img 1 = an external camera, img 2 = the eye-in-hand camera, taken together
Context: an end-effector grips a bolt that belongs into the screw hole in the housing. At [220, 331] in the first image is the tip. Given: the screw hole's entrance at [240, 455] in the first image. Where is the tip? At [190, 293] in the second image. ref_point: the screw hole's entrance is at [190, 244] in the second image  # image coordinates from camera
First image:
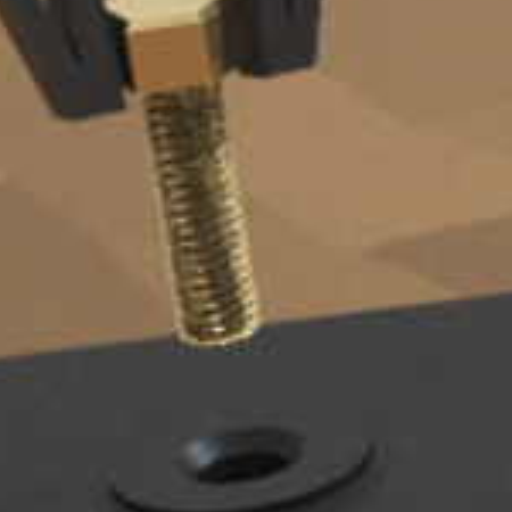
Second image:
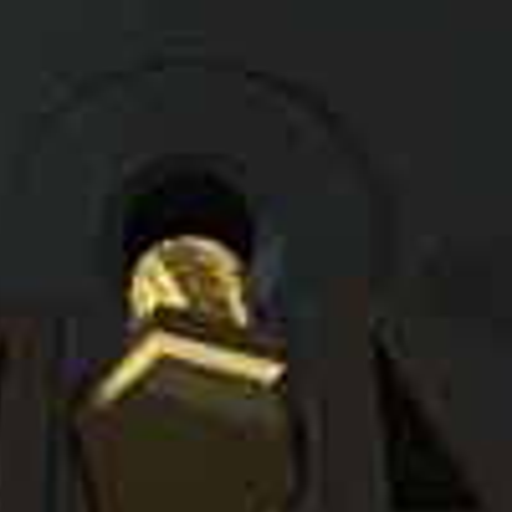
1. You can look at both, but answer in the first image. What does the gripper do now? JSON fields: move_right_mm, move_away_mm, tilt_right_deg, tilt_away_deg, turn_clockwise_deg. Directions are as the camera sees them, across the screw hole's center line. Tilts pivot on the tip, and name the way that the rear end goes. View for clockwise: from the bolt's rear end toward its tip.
{"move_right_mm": 0.0, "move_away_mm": 0.0, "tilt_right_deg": 0, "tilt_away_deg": 0, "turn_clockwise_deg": 0}
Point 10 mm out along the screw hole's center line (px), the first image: [224, 360]
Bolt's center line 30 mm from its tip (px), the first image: [172, 38]
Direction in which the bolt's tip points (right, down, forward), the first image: [0.16, 0.90, 0.41]
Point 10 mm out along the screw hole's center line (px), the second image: [190, 281]
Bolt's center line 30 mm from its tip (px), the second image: [189, 434]
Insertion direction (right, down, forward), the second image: [0.00, -0.25, 0.97]
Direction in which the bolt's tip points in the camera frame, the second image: [0.00, -0.25, 0.97]
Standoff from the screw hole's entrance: 13.1 mm
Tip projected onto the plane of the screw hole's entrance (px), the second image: [190, 244]
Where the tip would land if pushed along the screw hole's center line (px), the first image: [240, 455]
